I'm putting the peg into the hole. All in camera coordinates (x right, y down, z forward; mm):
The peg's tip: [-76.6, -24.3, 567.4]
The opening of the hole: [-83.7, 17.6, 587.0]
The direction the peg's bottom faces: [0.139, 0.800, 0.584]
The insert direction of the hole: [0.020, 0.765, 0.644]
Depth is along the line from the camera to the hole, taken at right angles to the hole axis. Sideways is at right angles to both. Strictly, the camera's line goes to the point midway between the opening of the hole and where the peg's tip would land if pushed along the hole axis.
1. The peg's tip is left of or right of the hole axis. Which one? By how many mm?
10.1 mm right
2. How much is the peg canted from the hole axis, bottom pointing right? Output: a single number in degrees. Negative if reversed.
6
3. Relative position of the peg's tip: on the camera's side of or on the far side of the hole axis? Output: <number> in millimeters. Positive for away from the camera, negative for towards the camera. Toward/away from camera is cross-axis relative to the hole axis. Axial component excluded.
10.2
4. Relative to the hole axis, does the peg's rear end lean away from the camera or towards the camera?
away
